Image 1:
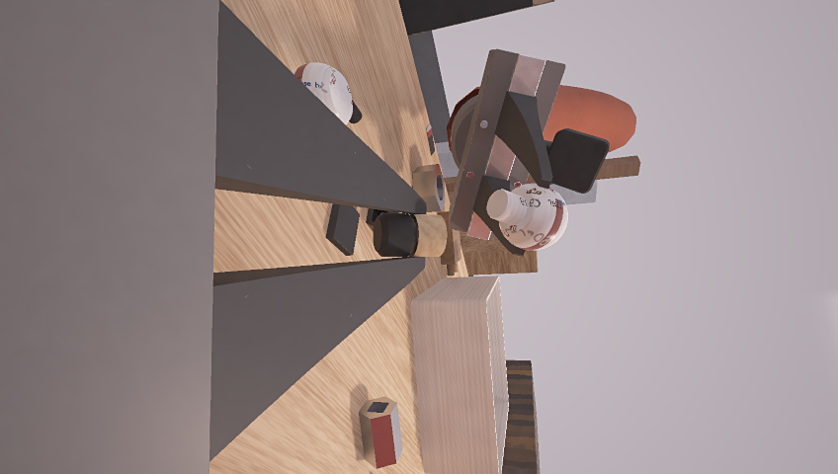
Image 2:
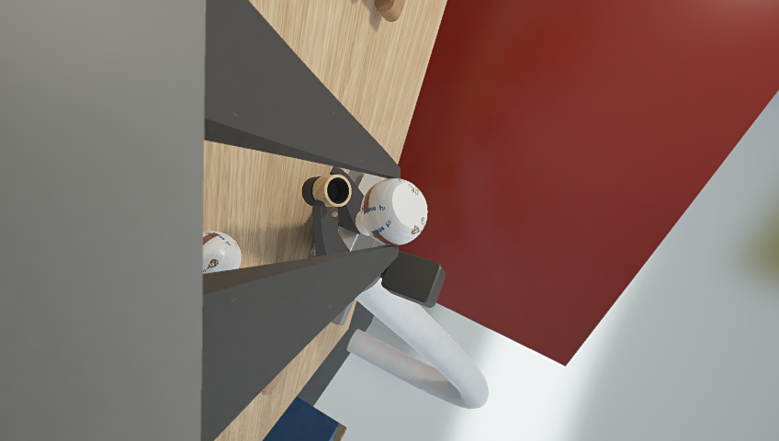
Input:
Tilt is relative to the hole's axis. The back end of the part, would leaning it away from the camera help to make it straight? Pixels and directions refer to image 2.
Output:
Yes
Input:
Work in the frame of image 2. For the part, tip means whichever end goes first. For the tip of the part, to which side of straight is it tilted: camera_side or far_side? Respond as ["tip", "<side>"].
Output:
["tip", "far_side"]
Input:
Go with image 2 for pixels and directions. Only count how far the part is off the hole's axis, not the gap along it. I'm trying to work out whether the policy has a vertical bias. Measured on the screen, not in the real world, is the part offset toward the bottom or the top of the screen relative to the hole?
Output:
Bottom
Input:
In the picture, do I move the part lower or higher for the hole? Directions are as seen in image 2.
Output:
Move it higher in the picture.
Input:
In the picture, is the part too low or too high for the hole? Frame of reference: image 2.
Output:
It's too low in the picture.
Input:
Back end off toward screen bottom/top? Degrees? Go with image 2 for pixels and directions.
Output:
Toward screen top, 15°
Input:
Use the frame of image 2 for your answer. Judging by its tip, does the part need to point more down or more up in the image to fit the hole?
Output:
up
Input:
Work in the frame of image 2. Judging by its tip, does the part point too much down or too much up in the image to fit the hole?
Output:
down
